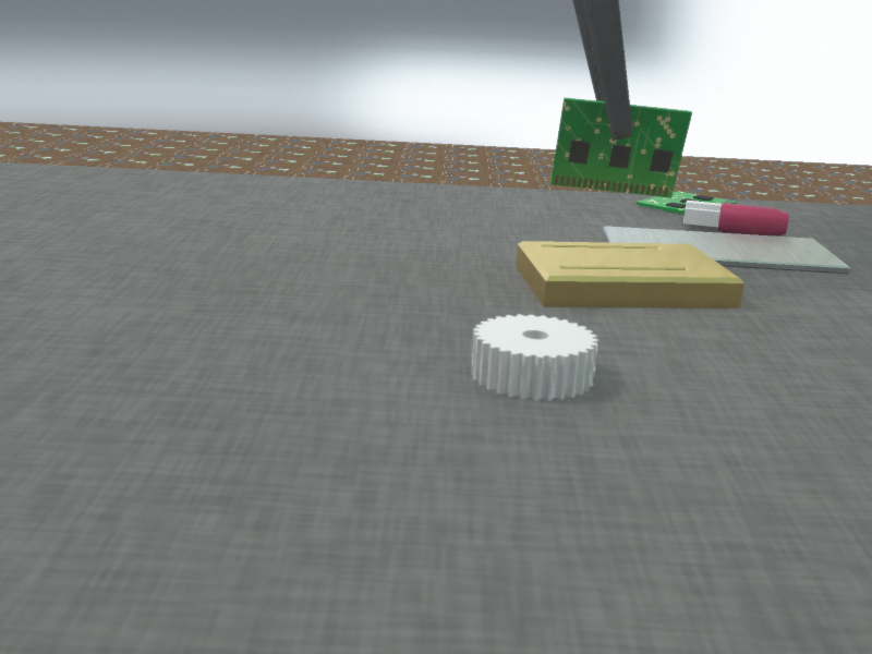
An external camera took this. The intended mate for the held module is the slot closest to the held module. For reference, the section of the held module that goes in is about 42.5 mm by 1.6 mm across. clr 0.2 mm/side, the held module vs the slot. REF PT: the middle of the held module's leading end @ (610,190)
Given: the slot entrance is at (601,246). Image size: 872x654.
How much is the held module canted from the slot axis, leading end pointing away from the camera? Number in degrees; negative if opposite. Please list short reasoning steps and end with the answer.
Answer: If it were straight, the held module would be seen about 79° from end-on
It's seen about 63° from end-on
Its upper end leans 79 - 63 = 16° closer to the camera, so its leading end points farther from the camera
Answer: 16
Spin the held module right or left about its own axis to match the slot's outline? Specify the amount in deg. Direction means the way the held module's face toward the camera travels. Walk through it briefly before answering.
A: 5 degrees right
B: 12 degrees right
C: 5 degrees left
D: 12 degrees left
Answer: Across its leading end, its midline runs from (550,184) to (670,197)
Matched to the slot, that would run from (551,189) to (668,191)
So it's rolled about 12° left
Answer: B
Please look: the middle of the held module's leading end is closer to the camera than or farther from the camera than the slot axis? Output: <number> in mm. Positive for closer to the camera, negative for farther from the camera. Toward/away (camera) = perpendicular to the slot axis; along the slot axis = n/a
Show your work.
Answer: Leading end at (610,190), slot at (601,246)
Gap along the axis ≈ 20.3 mm
Pushed straight in, it lands at (604,246)
Its miss has a component of 0.2 px farther from the camera
Scale that way ≈ 0.68 px/mm
Offset = 0.2 / 0.68 = 0.3 mm
Answer: -0.3
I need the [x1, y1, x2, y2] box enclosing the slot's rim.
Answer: [542, 245, 660, 248]
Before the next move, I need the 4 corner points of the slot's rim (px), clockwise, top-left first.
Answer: (542,245), (658,247), (660,248), (543,246)
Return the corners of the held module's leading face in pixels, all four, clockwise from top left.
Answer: (550,182), (670,196), (670,198), (550,185)
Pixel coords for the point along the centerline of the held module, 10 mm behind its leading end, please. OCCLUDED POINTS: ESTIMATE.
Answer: (615,164)
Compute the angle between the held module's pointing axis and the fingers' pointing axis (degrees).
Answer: 39
